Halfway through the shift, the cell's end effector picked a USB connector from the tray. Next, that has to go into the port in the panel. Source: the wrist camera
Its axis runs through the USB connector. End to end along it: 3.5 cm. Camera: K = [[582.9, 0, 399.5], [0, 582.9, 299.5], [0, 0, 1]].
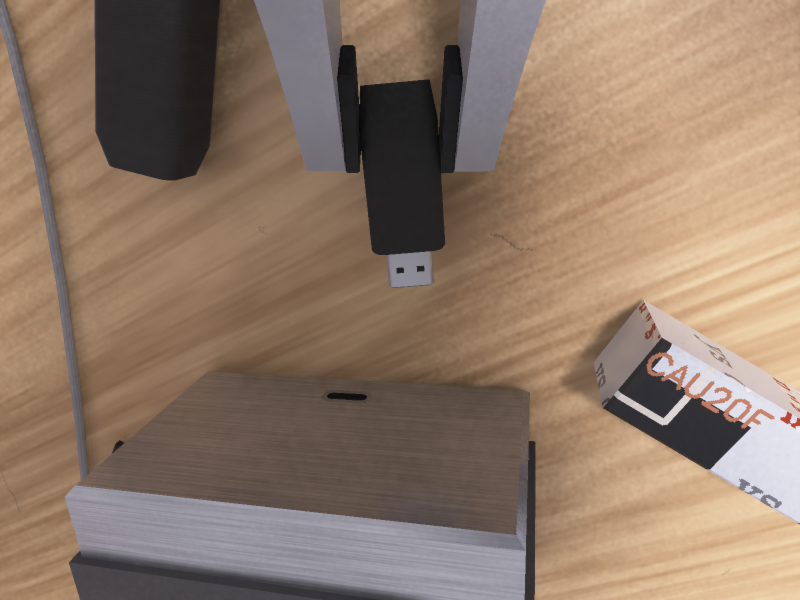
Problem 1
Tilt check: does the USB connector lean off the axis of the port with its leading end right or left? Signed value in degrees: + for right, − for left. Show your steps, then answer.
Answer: Leading end at (411,284)
30 mm back along its center line: (397,112)
If it were straight, that would be at (403,111)
The difference has a component of 6.4 px left
At about 6.07 px/mm, that's 6.4 / 6.07 = 1.1 mm
Its back end leans asin(1.1 / 30) = 2° that way, so its leading end points right
Final answer: 2
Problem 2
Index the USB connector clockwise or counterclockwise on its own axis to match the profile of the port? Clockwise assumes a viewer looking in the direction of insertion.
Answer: clockwise
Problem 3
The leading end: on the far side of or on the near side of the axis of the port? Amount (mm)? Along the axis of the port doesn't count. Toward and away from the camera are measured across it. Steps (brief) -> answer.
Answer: Leading end at (411,284), port at (346,396)
Gap along the axis ≈ 25.1 mm
Pushed straight in, it lands at (417,406)
Its miss has a component of 15.2 px to the near side
Scale that way ≈ 2.47 px/mm
Offset = 15.2 / 2.47 = 6.2 mm
Final answer: 6.2 mm to the near side
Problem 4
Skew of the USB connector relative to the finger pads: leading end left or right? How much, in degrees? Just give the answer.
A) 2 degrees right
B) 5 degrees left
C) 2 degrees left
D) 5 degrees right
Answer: D
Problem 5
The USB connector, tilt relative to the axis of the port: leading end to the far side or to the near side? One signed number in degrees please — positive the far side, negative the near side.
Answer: 1
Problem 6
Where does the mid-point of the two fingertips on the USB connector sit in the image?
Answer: (399,157)
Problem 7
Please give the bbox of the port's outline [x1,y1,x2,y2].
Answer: [326, 392, 367, 400]
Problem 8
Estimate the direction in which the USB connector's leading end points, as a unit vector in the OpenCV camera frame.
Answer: [0.09, 0.93, 0.35]
